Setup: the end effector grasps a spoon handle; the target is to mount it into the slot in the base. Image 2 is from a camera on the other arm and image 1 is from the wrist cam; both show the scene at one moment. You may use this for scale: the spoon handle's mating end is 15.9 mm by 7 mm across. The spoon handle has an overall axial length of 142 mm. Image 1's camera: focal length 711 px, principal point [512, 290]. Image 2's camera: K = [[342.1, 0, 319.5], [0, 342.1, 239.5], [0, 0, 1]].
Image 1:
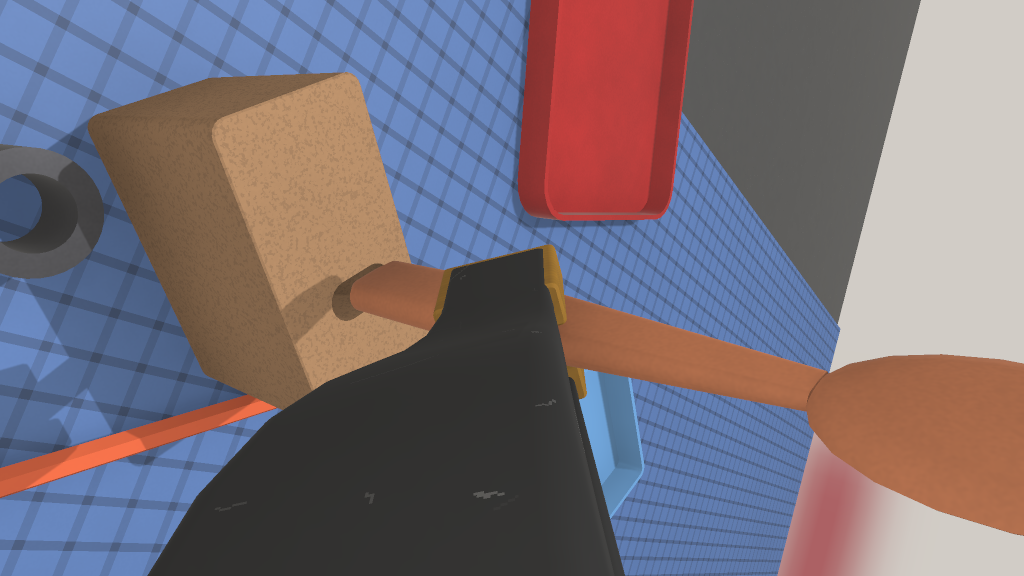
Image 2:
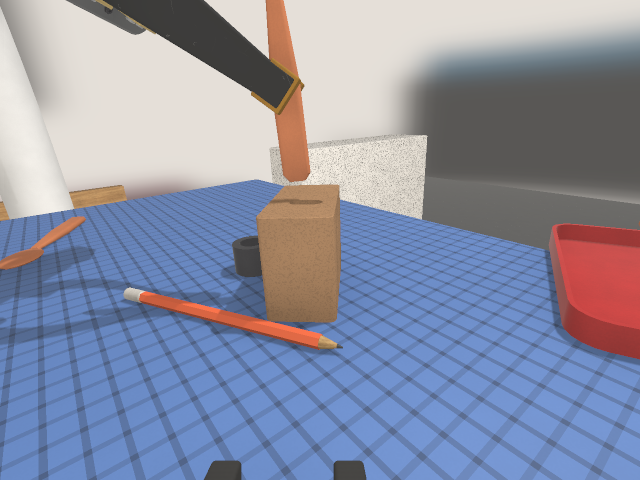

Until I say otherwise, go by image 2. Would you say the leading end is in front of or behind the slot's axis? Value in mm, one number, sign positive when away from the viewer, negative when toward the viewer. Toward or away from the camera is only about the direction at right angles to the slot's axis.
+8
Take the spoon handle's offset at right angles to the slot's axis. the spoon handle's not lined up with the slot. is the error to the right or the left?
to the left
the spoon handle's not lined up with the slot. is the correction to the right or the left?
to the right
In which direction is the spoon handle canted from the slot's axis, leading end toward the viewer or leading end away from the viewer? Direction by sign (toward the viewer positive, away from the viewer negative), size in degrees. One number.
+4
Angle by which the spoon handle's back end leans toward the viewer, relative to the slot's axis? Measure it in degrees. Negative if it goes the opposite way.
-4
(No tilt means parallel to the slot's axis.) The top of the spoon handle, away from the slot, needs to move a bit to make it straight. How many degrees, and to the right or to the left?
4° to the right
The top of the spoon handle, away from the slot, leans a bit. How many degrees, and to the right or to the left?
4° to the left
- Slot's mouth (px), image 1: [362, 291]
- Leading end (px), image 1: [368, 283]
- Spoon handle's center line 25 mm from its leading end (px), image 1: [440, 300]
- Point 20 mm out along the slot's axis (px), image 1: [419, 305]
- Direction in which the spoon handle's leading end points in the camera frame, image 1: [-0.72, -0.15, 0.68]
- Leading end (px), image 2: [297, 180]
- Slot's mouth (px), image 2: [305, 202]
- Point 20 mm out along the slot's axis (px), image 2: [303, 166]
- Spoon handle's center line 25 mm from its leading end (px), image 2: [291, 135]
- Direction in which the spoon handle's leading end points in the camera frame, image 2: [0.11, 0.95, 0.29]
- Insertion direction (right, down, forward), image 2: [0.04, 0.94, 0.35]
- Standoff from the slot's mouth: 11 mm
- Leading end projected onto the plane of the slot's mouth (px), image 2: [298, 199]
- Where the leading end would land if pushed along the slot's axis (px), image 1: [338, 275]
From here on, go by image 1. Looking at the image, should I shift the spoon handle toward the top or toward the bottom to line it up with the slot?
Shift it toward the bottom of the image.
